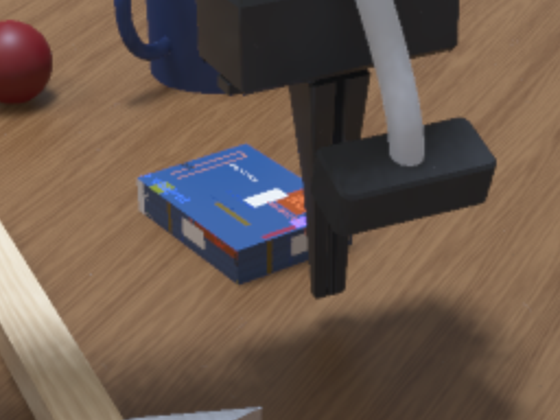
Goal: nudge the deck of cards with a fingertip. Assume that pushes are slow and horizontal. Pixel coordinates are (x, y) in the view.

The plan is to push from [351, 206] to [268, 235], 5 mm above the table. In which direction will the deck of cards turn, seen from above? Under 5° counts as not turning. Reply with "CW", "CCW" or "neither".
CW

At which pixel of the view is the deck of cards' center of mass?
[242, 210]

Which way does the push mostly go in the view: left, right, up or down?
left
